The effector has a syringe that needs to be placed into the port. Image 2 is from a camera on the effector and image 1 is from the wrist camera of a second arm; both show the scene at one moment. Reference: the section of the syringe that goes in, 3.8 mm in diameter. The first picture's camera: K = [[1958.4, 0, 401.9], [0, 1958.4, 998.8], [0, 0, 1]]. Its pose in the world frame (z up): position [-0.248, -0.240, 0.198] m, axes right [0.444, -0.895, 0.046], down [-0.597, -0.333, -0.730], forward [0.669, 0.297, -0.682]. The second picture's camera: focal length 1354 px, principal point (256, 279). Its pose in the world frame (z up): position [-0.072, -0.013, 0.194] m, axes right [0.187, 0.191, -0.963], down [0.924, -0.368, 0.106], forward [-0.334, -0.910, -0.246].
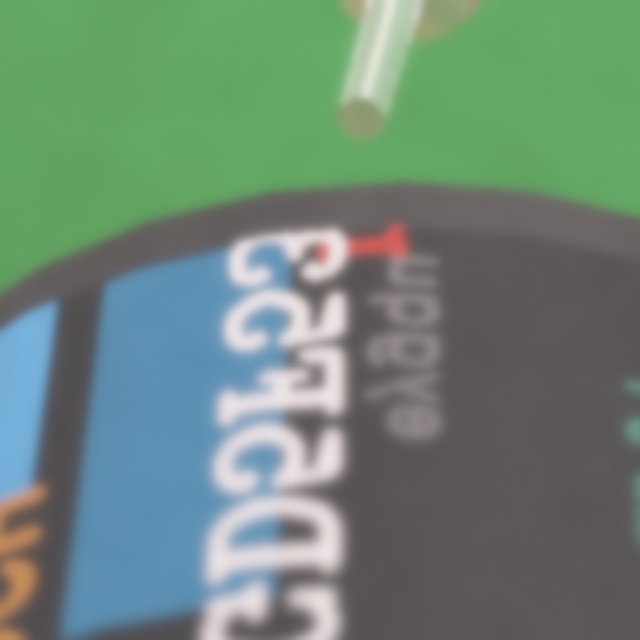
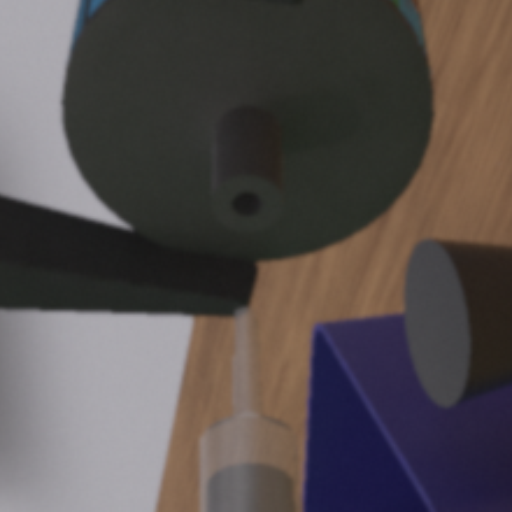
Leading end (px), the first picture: (361, 118)
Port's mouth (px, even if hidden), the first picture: (402, 406)
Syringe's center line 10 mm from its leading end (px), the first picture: (384, 37)
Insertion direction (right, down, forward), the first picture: [0.00, 0.85, -0.53]
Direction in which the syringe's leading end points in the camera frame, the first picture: [-0.15, 0.81, -0.56]
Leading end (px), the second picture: (246, 314)
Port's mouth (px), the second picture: (247, 204)
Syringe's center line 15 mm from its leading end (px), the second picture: (248, 407)
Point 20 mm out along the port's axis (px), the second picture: (246, 293)
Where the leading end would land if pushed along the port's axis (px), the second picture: (247, 189)
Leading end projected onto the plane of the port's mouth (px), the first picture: (356, 401)

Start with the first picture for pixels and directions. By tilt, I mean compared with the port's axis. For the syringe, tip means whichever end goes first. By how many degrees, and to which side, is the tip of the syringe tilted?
9° to the left

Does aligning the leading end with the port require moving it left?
No

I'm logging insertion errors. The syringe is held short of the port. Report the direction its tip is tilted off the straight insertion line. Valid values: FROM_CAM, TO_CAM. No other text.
TO_CAM

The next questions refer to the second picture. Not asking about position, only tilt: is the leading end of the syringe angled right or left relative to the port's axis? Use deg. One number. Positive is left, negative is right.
+1

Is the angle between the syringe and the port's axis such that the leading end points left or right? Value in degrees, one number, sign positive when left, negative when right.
+1
